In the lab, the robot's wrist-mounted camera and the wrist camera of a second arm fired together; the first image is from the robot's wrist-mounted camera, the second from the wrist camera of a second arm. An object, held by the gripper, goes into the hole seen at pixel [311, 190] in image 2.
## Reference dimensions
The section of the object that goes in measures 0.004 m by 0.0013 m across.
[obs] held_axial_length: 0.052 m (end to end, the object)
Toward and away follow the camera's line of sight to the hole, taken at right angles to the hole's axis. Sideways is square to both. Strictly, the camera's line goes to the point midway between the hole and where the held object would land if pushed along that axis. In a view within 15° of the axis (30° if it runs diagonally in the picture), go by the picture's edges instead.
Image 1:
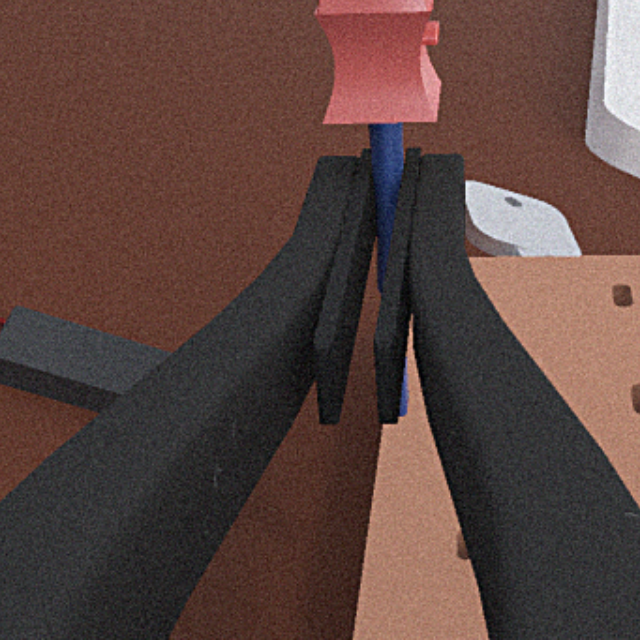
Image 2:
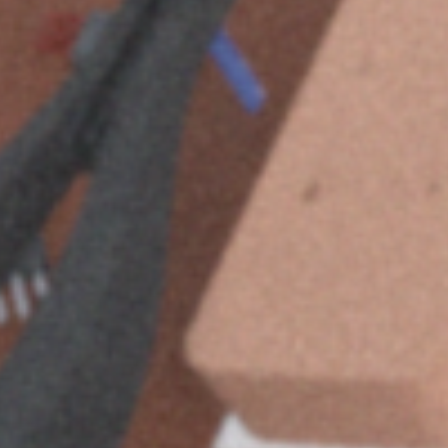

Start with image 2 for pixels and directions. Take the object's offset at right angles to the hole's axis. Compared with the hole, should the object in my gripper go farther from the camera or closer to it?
It should go closer to the camera.
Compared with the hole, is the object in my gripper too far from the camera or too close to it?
It's too far from the camera.
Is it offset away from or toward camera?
Away
